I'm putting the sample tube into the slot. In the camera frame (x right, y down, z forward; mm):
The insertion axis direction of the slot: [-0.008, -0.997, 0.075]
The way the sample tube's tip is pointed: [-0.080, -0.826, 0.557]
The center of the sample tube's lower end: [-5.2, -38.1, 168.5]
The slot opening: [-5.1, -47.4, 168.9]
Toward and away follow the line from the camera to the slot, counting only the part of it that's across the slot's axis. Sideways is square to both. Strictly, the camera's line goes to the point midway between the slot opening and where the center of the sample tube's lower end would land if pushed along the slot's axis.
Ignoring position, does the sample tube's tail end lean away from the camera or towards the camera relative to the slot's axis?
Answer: Towards

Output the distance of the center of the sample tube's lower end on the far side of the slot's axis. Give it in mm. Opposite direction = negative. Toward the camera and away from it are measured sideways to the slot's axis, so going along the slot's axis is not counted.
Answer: +0.3

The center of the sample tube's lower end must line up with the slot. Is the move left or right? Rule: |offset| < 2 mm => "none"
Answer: none

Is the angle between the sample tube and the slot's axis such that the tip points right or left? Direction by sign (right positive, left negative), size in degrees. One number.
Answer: -3
